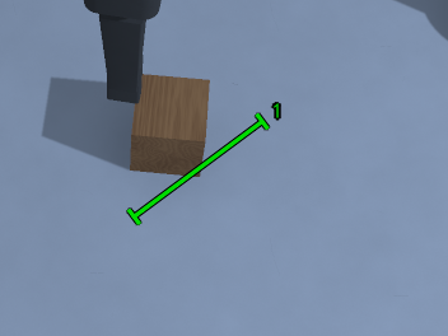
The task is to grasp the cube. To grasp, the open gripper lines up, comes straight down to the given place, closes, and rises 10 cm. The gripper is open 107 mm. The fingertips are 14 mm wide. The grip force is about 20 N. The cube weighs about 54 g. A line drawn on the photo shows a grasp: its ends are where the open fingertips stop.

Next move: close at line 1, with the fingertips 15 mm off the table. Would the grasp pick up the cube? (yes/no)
no
